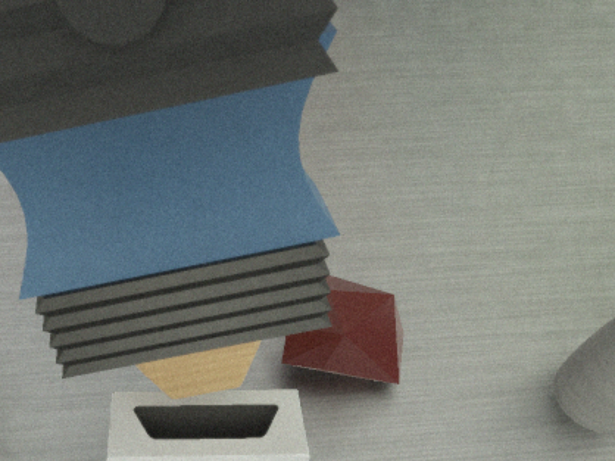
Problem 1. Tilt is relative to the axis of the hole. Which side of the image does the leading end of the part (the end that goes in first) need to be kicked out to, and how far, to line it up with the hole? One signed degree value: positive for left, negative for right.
10°

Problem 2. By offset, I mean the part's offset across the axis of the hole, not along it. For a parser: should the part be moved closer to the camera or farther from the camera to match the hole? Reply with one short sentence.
It should be moved closer to the camera.

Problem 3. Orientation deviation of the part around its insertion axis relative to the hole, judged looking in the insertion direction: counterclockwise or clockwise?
counterclockwise

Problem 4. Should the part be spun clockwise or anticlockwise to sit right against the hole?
clockwise

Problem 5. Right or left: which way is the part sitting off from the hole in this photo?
left

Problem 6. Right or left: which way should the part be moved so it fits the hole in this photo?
right
